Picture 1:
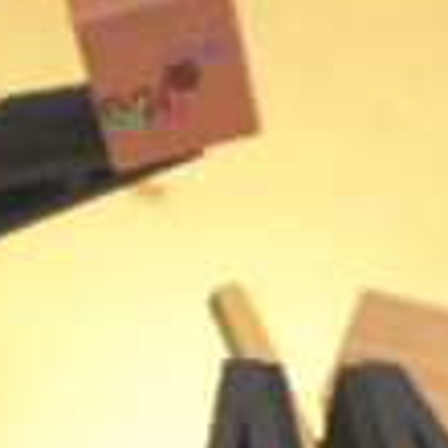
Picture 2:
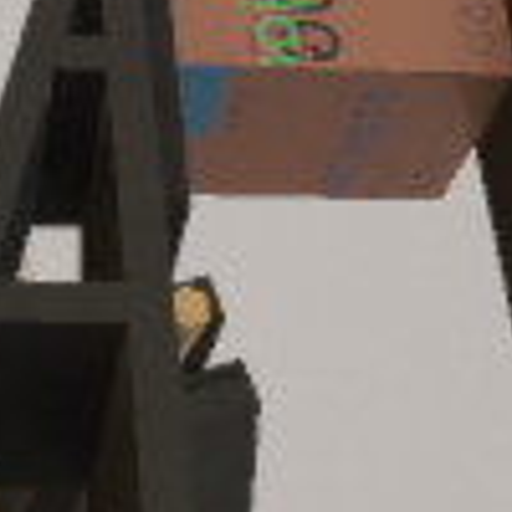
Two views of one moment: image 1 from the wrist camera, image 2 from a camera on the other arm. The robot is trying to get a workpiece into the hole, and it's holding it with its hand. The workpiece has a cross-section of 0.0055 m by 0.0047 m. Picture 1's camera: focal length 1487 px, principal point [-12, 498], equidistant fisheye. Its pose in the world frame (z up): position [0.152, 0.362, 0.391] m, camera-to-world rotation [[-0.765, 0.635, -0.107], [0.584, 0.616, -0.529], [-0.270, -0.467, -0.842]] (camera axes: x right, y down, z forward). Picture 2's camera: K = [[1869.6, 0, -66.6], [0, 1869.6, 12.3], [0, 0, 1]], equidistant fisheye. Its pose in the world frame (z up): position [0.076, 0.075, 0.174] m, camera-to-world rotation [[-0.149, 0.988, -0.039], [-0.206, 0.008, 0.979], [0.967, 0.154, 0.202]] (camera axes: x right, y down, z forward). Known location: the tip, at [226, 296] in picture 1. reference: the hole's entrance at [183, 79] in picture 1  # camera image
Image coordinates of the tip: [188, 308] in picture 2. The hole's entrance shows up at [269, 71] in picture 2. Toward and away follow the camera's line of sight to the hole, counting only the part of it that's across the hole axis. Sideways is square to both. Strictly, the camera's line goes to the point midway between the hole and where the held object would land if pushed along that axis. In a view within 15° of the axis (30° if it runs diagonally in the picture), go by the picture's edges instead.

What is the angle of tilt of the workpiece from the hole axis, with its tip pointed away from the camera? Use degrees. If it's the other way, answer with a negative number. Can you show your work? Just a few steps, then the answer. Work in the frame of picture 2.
Tip at [188, 308]
10 mm back along its center line: [173, 332]
If it were straight, that would be at [174, 341]
The difference has a component of 8.3 px away from the camera
At about 7.75 px/mm, that's 8.3 / 7.75 = 1.1 mm
Its back end leans asin(1.1 / 10) = 6° that way, so its tip points toward the camera
Answer: -6
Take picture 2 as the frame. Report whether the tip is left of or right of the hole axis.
Right
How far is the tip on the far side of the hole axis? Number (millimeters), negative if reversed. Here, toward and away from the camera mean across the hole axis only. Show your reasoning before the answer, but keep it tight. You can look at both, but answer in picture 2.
Picture 2: tip at [188, 308], hole at [269, 71]
Picture 1: tip at [226, 296], hole at [183, 79]
Let g be the gap along the axis, d the offset away from picture 2's camera, and s the offset to the right in picture 2
s ≈ 1.2 mm
In picture 2 it looks 28.2 mm out along the axis: 0.54 g - 0.84 d + 0.01 s = 28.2
In picture 1 it looks -2.3 mm across the axis (right is positive): 0.94 d - 0.35 s = -2.3
Solving: g = 49.1 mm, d = -2.0 mm
Answer: -2.0
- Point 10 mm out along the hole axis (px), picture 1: [194, 116]
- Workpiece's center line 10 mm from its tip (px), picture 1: [251, 350]
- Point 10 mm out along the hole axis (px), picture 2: [249, 124]
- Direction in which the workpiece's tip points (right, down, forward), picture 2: [0.04, -0.43, -0.90]
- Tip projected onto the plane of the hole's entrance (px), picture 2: [275, 93]
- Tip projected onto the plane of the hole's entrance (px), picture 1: [167, 80]
